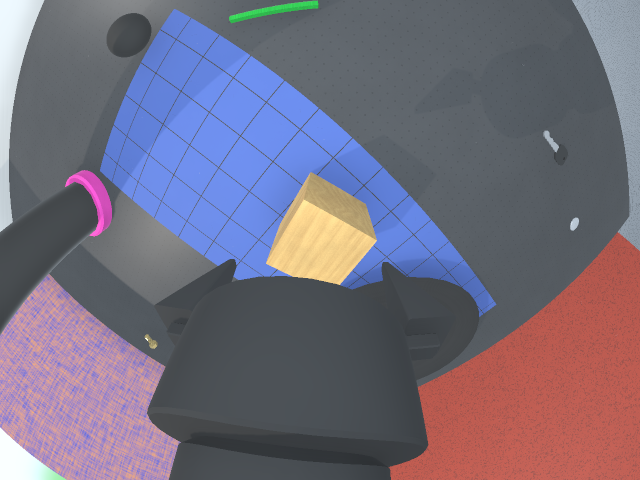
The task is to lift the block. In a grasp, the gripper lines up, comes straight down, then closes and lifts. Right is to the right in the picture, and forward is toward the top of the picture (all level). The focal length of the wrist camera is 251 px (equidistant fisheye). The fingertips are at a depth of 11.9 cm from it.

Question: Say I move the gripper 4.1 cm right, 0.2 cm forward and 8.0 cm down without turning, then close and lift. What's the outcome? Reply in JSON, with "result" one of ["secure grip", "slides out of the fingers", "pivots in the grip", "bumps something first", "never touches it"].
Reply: {"result": "bumps something first"}
